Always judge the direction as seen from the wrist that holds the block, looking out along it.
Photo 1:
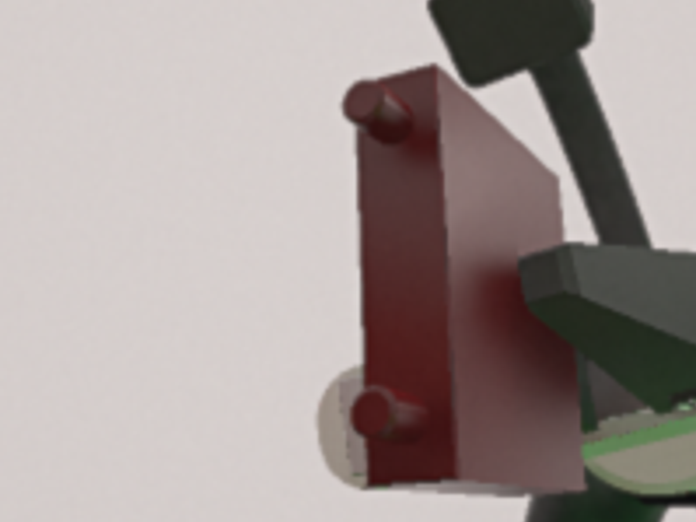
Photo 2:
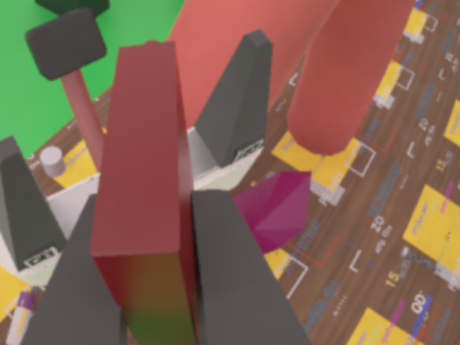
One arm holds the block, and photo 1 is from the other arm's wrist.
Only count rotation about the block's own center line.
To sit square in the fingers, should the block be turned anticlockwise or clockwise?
Clockwise
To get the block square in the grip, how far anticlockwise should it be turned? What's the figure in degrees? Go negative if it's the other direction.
-7
